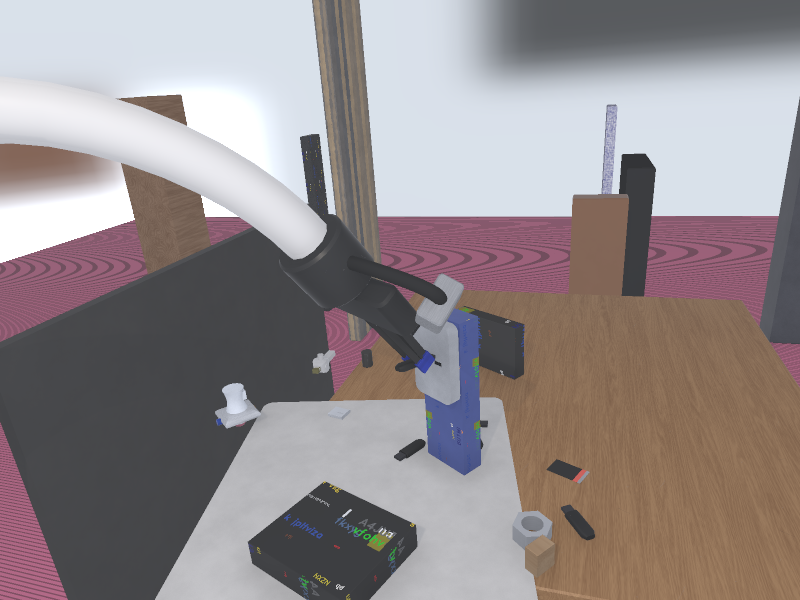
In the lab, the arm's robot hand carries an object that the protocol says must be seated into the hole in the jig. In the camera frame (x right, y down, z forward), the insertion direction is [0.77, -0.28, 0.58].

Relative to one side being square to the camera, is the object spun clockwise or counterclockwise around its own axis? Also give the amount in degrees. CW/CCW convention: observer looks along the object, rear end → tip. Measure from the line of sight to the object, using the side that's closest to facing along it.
Unclear from this view: probably between 54 degrees clockwise and 14 degrees clockwise. I'd look again from closer, or from another side.

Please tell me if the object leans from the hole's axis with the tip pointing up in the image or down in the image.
Down

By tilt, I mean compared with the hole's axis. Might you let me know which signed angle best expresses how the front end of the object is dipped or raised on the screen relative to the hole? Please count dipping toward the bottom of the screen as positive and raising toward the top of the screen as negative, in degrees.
+3°

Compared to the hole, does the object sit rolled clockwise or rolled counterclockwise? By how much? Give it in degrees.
Unclear from this view: somewhere between 3 degrees counterclockwise and 44 degrees counterclockwise. I'd look again from closer, or from another side.

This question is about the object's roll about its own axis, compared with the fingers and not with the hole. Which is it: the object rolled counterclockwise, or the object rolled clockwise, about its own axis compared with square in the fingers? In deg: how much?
Unclear from this view: somewhere between 22 degrees clockwise and 19 degrees counterclockwise. I'd look again from closer, or from another side.

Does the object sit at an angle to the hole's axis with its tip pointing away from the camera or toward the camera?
Toward

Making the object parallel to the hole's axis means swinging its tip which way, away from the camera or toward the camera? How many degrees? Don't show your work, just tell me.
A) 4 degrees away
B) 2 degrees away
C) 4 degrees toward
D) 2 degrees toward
A

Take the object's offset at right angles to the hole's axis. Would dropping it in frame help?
Yes

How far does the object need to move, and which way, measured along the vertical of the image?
11 mm toward the bottom
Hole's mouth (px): (437, 363)
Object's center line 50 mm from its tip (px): (398, 368)
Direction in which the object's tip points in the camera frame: [0.82, -0.26, 0.51]
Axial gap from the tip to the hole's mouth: 2 mm
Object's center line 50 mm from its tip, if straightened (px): (401, 369)
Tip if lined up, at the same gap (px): (436, 364)
